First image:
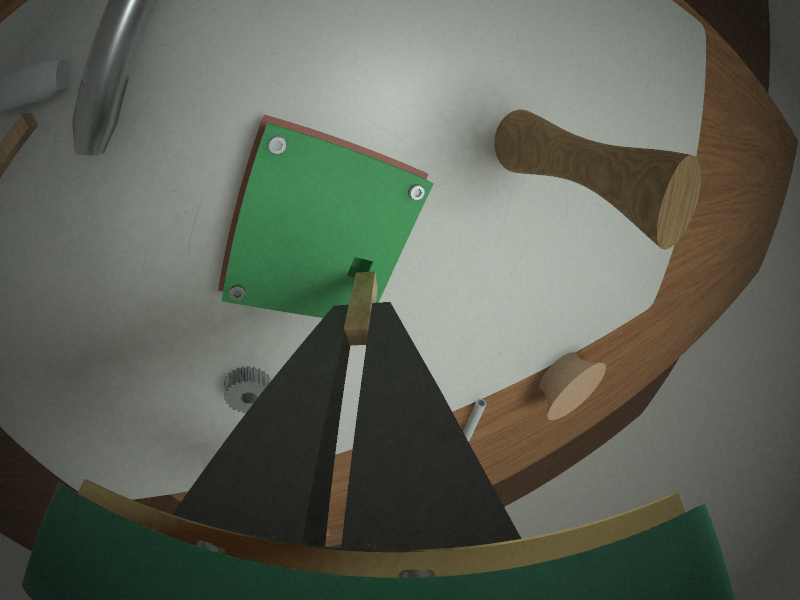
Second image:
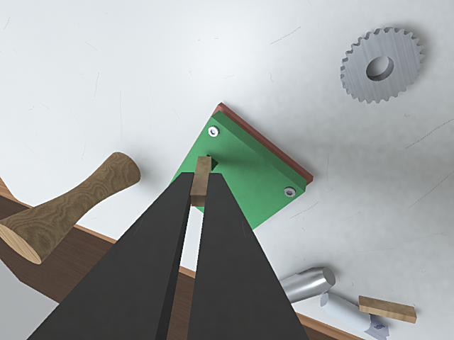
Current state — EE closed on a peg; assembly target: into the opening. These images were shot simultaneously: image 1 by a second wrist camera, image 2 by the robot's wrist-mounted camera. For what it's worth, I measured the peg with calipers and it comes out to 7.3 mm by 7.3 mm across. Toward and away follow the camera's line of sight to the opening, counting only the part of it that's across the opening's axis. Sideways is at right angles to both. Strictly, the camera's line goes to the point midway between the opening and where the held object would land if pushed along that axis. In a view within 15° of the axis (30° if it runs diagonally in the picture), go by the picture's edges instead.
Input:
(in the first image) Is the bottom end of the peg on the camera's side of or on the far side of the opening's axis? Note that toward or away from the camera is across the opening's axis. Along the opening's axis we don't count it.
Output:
far side
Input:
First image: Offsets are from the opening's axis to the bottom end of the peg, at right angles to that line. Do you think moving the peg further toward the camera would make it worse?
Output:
No
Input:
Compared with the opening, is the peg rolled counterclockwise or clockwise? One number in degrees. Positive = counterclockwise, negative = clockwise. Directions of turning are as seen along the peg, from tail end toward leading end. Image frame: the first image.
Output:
31
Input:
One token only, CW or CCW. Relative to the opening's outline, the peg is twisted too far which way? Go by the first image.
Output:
CCW
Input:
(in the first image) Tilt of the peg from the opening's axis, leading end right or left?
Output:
right
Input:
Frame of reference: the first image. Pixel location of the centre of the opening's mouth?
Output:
(360,268)
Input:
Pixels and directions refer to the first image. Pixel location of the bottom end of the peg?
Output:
(367,279)
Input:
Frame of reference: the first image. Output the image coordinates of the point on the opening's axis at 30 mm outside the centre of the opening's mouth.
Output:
(385,312)
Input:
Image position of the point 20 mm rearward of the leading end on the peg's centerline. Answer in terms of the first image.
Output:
(361,312)
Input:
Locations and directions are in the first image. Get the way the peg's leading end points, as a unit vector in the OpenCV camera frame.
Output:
[0.01, -0.59, 0.81]
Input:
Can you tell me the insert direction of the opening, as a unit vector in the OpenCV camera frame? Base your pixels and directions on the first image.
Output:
[-0.36, -0.54, 0.76]
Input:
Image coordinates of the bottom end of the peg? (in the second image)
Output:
(205,161)
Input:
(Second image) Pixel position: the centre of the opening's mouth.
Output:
(209,163)
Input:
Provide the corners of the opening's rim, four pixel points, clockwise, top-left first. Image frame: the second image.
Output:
(207,154), (218,163), (212,171), (201,162)
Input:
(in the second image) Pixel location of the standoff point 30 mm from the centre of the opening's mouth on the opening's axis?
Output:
(183,193)
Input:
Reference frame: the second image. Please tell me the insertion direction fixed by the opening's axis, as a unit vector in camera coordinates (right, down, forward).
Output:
[0.37, -0.52, 0.77]
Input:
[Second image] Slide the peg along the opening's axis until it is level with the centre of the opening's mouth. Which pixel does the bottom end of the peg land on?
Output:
(208,157)
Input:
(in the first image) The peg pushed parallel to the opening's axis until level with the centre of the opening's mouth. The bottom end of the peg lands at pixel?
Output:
(364,274)
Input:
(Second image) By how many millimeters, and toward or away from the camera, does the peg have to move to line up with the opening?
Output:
2.0 mm away from the camera.
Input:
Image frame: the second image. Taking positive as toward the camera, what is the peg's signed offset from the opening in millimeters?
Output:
+2.0 mm
